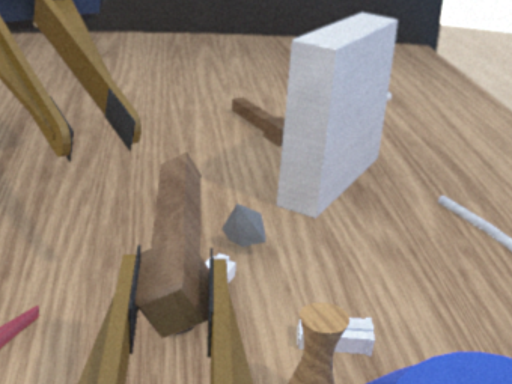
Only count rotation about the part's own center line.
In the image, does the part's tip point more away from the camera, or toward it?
Away
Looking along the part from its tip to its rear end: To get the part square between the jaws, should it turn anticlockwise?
Yes
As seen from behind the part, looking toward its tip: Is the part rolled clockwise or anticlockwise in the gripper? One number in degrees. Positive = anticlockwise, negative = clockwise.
31
